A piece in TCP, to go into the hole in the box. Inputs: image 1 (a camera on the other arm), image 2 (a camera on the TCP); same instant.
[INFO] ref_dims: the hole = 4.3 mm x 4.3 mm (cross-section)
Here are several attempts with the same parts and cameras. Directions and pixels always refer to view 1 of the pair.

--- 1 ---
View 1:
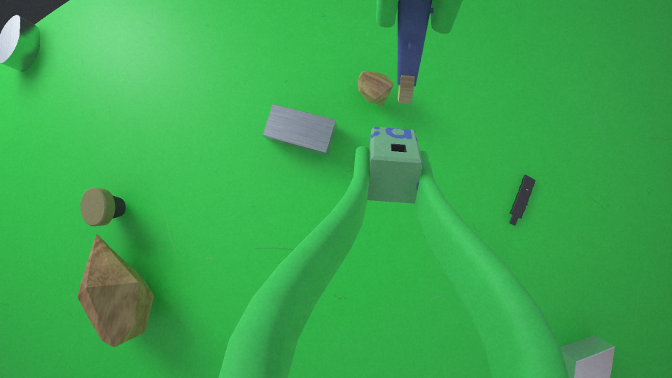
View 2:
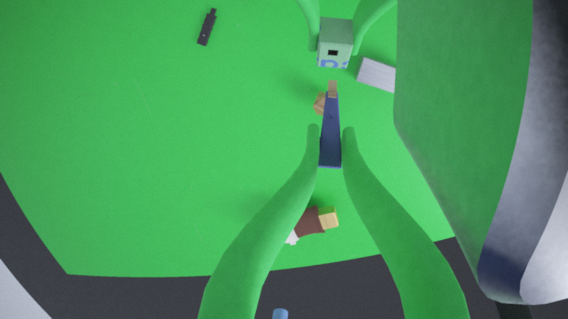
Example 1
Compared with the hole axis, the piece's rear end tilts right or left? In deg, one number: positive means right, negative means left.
0
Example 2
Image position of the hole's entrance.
[398, 147]
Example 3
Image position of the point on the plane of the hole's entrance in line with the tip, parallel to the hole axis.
[398, 147]

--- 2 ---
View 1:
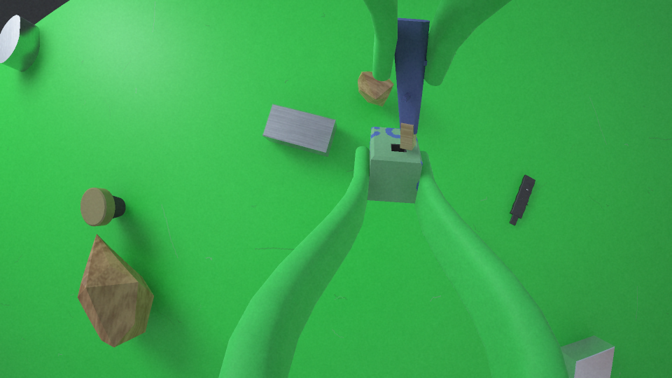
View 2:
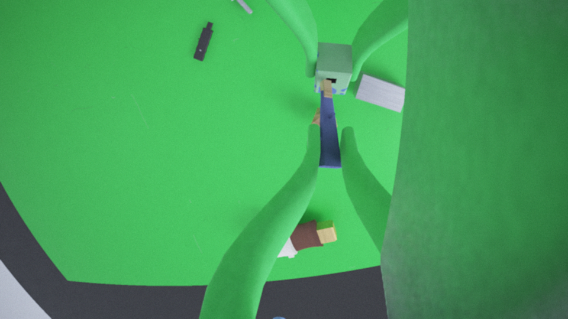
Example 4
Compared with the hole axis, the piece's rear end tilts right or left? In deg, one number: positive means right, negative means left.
-5
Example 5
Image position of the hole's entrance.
[398, 147]
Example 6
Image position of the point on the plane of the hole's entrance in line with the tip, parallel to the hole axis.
[407, 151]

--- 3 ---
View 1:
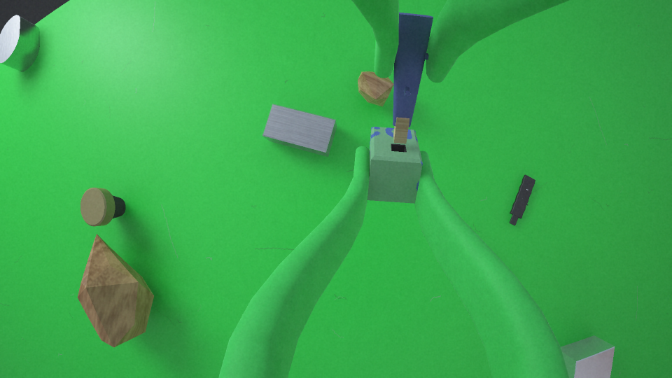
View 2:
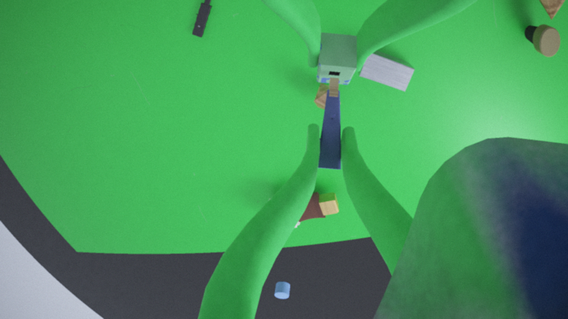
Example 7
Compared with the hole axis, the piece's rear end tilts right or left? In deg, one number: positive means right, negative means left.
0
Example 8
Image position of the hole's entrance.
[398, 147]
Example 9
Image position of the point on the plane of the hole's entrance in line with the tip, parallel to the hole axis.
[398, 147]

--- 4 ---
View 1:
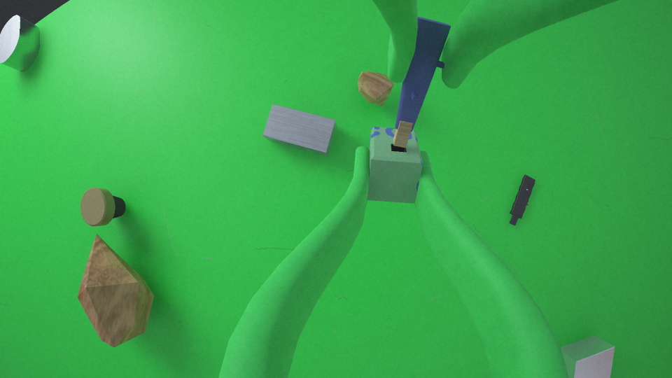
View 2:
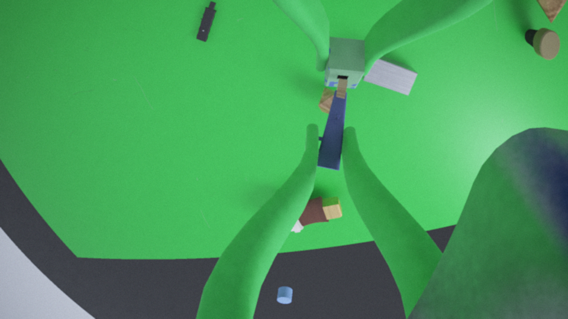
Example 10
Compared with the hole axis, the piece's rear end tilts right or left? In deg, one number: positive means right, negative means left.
7
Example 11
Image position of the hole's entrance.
[398, 147]
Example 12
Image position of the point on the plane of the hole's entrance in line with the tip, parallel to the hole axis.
[398, 149]

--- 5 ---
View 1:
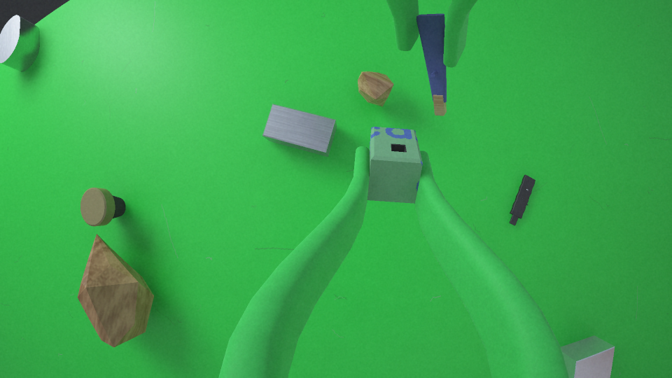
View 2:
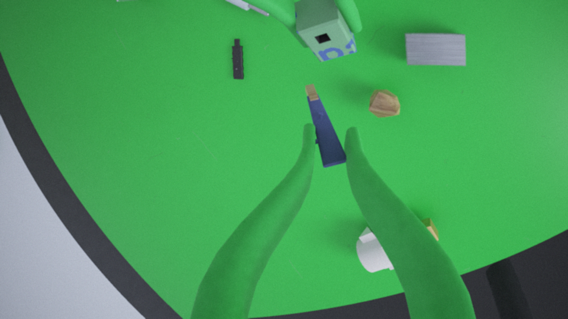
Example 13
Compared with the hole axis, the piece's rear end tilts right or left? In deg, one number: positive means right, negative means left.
-13
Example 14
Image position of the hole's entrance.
[398, 147]
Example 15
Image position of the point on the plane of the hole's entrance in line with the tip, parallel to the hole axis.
[440, 115]
